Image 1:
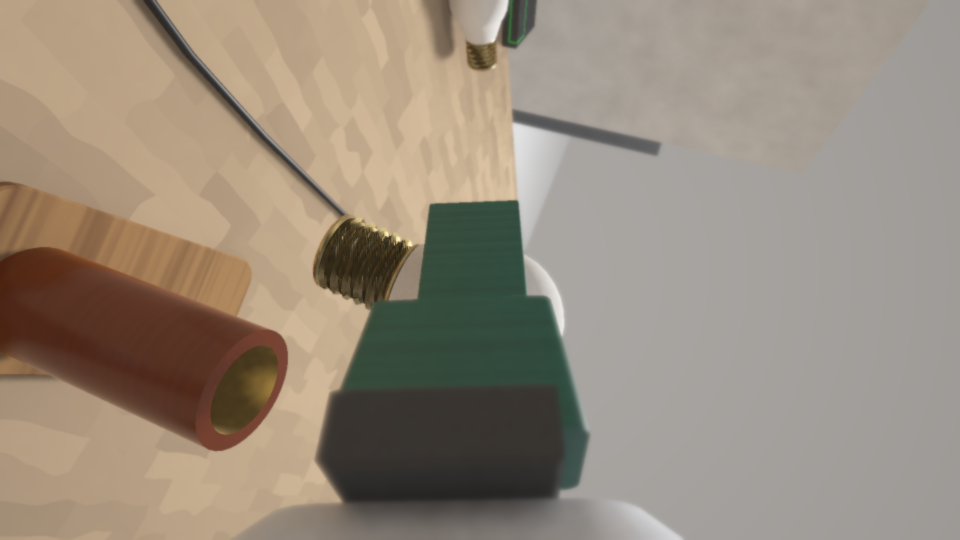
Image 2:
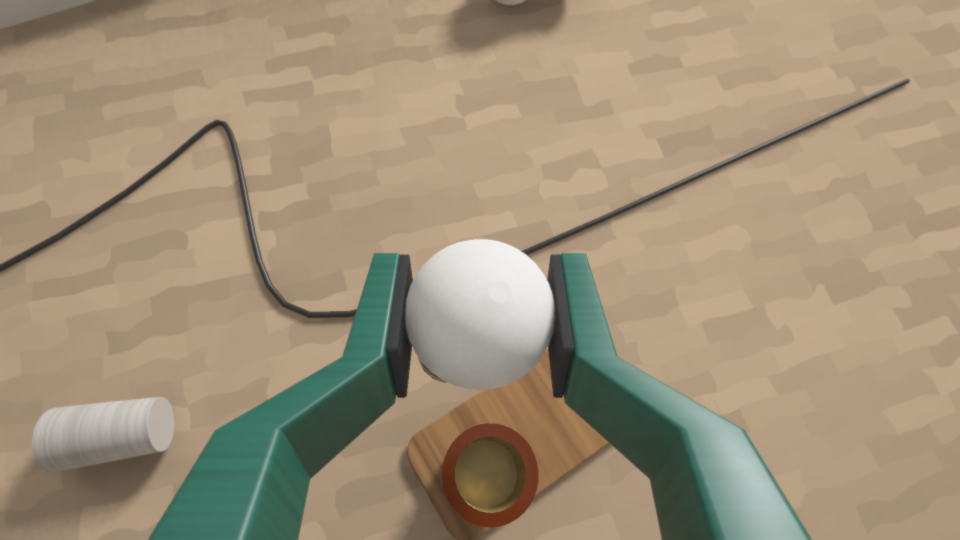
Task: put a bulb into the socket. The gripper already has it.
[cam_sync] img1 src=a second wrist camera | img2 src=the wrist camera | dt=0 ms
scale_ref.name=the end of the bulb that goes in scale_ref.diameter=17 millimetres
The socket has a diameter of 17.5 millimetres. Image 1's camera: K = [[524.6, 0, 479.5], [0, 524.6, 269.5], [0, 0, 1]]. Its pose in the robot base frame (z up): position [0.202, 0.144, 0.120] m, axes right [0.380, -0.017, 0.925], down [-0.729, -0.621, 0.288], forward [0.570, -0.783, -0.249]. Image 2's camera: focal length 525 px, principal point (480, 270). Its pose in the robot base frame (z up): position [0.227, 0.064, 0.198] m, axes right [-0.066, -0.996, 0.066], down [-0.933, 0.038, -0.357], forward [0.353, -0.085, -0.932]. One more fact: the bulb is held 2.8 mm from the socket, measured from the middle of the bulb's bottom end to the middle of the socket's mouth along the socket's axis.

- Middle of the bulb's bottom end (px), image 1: (334, 249)
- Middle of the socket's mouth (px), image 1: (246, 389)
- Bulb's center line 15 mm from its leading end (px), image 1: (398, 278)
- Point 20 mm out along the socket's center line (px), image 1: (336, 427)
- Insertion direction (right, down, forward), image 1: [-0.92, -0.29, 0.25]
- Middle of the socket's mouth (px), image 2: (490, 473)
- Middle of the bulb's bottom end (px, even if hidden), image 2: (448, 350)
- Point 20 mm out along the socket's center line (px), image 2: (498, 474)
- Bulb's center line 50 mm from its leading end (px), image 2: (499, 291)
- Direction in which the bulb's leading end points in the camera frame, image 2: [-0.23, 0.34, 0.91]
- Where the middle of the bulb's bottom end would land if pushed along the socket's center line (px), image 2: (448, 352)
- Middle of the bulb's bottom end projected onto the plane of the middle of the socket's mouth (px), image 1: (322, 245)

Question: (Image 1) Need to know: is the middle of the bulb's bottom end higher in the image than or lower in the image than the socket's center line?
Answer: Higher

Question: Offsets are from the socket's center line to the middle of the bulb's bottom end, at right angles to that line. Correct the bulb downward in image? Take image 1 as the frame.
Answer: Yes

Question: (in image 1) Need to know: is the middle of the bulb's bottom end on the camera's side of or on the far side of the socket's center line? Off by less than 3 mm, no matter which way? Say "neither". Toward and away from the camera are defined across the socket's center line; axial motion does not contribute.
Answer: Far side

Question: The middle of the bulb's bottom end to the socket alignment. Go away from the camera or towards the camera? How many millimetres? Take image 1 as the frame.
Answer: Towards, 4 mm

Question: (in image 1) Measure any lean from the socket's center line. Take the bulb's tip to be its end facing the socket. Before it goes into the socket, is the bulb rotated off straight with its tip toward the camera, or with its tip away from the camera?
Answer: It's rotated with its tip toward the camera.

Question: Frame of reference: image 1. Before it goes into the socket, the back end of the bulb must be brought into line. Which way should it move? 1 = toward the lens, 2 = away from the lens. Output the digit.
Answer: 1
